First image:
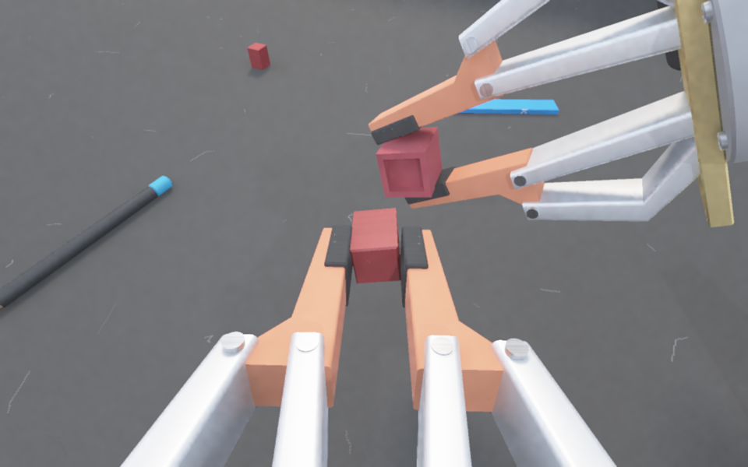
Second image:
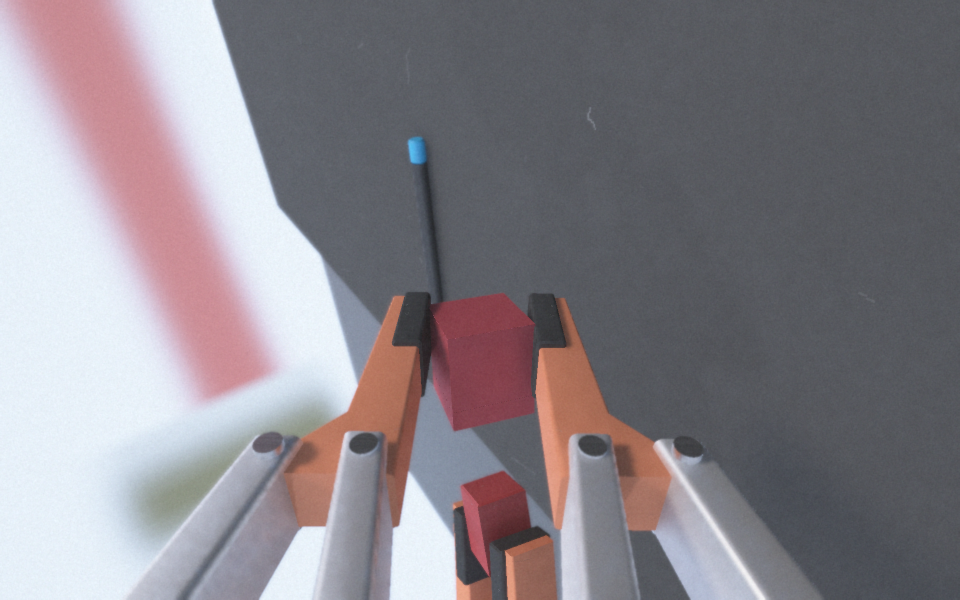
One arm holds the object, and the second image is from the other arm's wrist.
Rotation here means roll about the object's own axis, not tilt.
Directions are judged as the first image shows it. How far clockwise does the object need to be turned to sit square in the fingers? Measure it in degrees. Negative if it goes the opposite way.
7.4

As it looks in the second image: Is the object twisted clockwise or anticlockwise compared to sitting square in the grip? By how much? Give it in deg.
7.4° clockwise

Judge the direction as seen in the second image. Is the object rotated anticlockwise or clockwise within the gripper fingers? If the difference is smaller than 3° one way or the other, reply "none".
Clockwise

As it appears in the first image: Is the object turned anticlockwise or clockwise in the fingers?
Anticlockwise
